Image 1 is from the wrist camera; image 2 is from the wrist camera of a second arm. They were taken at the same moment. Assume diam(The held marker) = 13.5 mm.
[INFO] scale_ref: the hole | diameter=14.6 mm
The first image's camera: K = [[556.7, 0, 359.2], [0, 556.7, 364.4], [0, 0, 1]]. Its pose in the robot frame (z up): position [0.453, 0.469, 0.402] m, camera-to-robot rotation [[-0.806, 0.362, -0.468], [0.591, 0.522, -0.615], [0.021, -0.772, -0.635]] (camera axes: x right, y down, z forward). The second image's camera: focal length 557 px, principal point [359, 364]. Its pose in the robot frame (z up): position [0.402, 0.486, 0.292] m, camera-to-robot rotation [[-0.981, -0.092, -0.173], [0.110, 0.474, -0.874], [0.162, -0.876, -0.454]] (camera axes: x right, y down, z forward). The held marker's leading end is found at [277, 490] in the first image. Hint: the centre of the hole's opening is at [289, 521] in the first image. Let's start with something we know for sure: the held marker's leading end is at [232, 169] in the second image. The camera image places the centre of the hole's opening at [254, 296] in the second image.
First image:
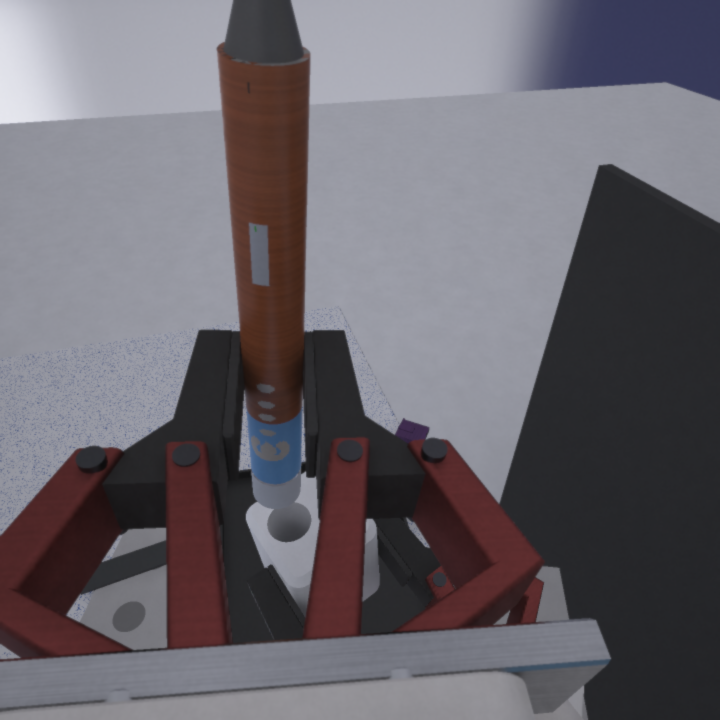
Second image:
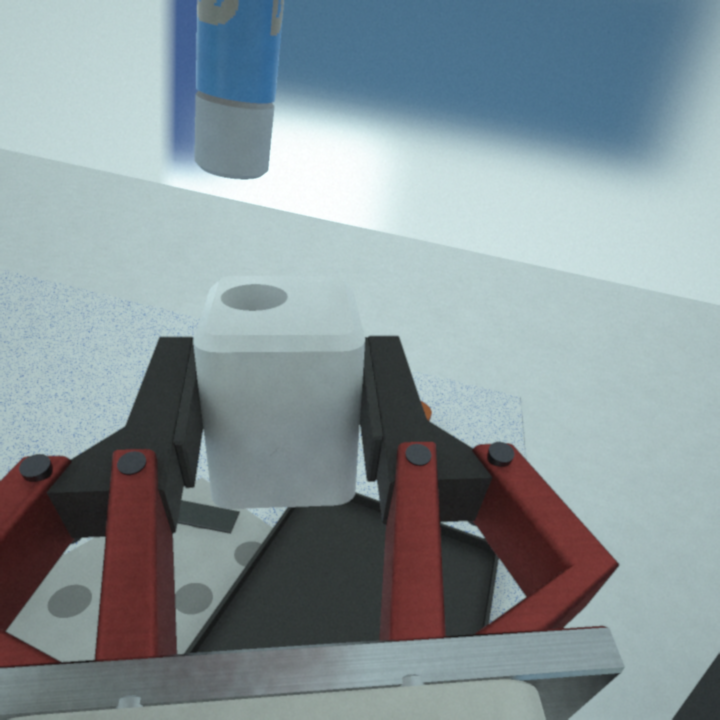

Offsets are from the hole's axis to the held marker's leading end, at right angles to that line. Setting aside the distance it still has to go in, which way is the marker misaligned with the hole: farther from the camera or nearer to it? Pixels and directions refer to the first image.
Nearer
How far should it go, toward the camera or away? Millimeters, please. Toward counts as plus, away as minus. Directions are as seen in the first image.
-5.6 mm
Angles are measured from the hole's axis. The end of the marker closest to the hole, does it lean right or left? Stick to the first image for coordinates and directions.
It leans left.
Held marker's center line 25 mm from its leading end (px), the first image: [275, 435]
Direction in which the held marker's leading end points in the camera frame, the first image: [-0.09, 0.72, 0.69]
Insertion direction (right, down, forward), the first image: [0.05, 0.70, 0.71]
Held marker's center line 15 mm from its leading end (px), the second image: [236, 81]
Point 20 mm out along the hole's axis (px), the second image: [249, 205]
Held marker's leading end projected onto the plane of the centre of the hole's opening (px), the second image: [240, 306]
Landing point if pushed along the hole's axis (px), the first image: [290, 537]
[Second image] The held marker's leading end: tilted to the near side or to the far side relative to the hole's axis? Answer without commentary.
Far side
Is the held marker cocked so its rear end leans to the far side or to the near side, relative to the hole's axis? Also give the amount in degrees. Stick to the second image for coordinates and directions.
4° to the near side
